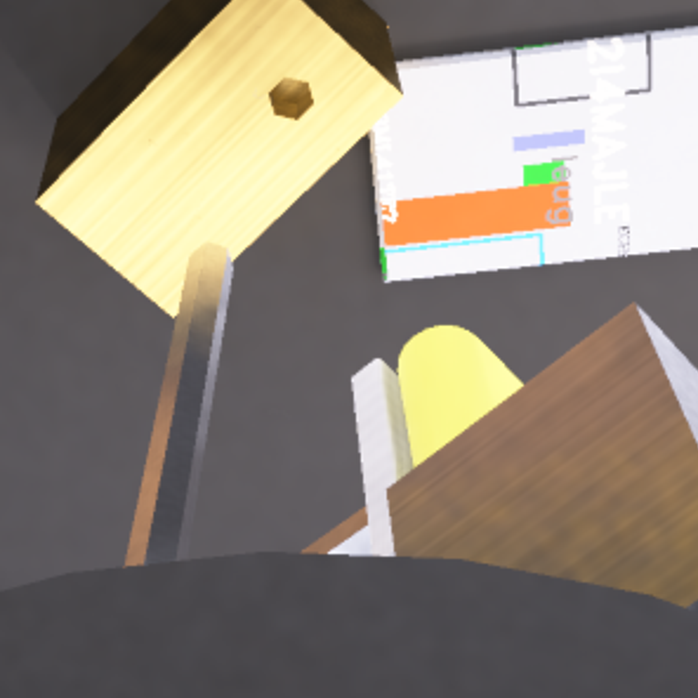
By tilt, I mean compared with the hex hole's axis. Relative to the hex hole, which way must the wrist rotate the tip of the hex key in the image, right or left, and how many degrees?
Left, 4 degrees
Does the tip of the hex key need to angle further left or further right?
Further left
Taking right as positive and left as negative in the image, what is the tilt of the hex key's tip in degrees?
4°
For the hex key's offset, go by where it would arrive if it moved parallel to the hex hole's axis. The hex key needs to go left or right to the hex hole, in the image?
Right
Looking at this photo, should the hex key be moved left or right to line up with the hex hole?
It should be moved right.
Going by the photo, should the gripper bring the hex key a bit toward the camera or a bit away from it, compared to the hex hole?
A bit toward the camera, 6.0 mm.
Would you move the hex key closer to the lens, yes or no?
Yes
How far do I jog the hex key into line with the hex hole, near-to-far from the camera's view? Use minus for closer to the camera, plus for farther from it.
-6.0 mm
